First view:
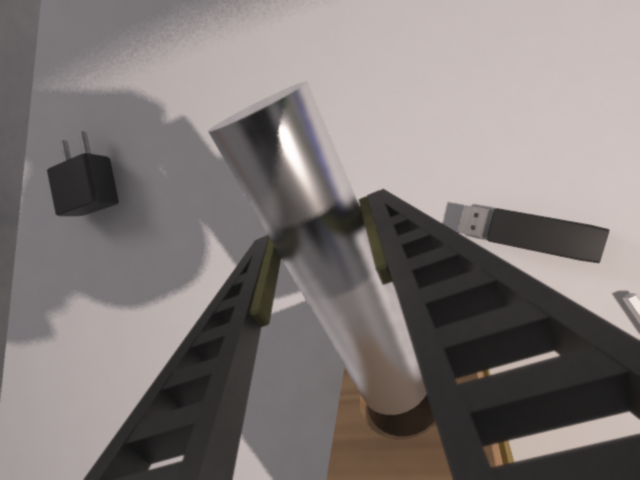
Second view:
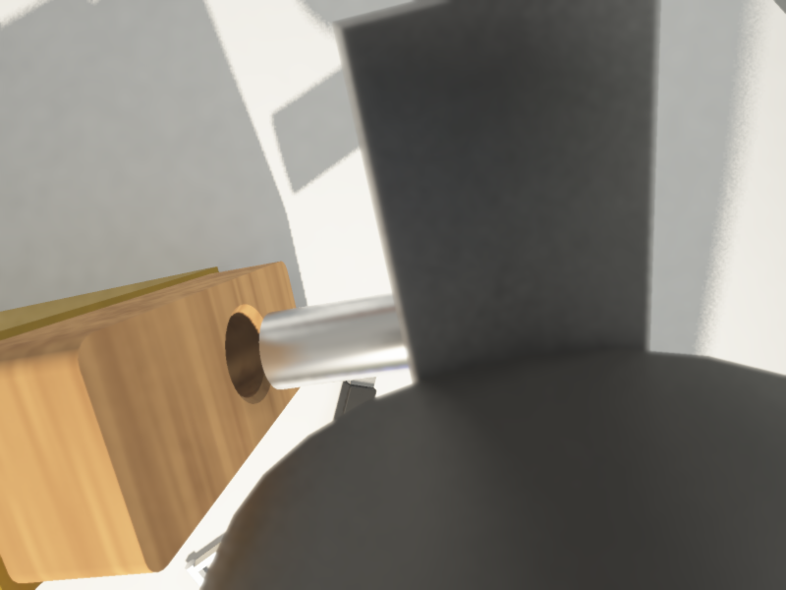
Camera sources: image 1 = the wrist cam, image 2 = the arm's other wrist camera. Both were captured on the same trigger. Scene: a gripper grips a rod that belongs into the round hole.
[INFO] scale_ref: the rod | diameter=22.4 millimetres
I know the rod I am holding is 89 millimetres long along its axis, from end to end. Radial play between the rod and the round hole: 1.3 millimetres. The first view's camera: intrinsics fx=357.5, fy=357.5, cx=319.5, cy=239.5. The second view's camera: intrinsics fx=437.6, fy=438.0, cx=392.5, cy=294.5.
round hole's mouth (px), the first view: (401, 394)
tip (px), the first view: (394, 380)
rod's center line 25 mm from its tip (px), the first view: (366, 324)
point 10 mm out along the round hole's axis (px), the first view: (392, 375)
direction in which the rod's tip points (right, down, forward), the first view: [0.40, 0.80, 0.44]
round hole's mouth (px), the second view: (251, 353)
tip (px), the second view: (277, 350)
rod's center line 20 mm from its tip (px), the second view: (343, 340)
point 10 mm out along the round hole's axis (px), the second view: (284, 348)
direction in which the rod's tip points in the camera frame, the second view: [-0.98, 0.16, 0.14]
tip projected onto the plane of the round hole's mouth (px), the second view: (250, 354)
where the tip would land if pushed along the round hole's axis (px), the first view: (402, 396)
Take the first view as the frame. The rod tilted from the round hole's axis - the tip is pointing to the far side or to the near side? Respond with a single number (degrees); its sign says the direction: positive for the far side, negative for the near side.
0
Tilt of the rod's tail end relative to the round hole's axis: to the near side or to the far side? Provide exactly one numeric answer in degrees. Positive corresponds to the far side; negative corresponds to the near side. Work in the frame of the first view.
0
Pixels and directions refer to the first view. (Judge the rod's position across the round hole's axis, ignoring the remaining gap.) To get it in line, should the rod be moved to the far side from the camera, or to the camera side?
To the far side from the camera, 0.7 mm.
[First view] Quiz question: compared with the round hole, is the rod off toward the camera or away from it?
Toward it
